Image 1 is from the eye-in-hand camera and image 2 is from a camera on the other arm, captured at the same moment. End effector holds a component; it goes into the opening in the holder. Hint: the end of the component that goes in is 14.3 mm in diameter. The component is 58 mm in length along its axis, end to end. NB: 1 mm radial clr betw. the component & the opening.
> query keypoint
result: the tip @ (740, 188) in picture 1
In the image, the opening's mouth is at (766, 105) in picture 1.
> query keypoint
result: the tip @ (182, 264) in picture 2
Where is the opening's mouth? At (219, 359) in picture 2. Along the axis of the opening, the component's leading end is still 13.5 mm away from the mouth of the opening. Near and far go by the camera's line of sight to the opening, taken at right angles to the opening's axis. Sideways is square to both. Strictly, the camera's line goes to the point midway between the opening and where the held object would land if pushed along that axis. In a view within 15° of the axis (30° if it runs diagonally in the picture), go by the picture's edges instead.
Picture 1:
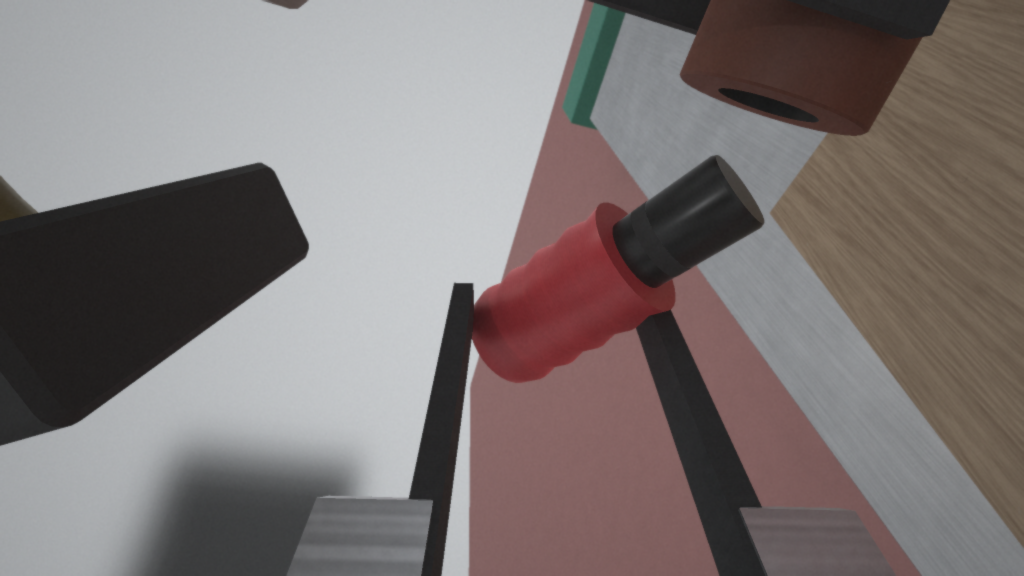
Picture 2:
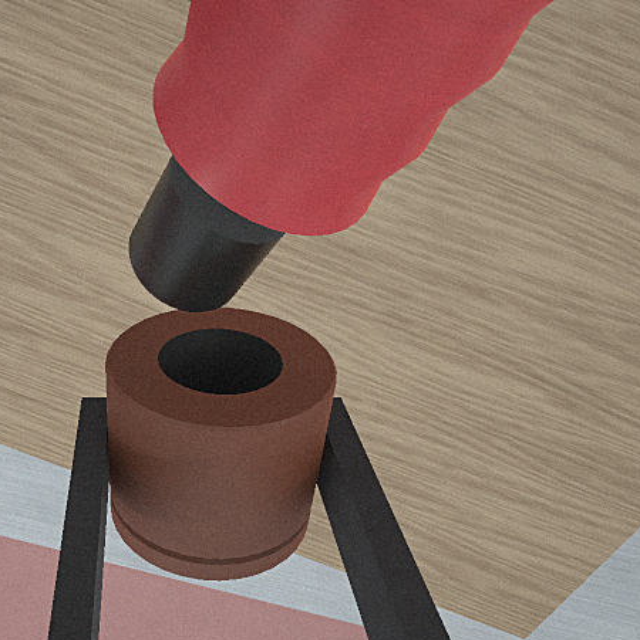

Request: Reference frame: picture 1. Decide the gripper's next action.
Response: Tilt the component's back end 32° right and 9° toward the camera, pivoting on its tip. Move the component 2.1 mm left and 4.9 mm away from the camera. Then slide it straight in.

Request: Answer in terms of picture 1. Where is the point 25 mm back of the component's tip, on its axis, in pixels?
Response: (618, 266)

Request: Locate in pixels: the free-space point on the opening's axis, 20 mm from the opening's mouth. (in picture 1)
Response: (710, 218)

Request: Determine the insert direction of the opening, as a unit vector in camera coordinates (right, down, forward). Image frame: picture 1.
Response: [0.32, -0.88, -0.34]

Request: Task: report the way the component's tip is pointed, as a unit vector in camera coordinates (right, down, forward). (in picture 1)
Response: [0.67, -0.48, -0.56]

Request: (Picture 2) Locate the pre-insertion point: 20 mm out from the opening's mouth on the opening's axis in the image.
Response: (231, 210)

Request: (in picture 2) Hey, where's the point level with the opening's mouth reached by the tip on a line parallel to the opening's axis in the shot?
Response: (179, 359)

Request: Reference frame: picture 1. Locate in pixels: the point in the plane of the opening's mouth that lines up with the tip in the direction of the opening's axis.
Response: (782, 105)

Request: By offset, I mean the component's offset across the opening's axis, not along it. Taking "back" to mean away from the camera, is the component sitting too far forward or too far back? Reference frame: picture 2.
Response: too far forward
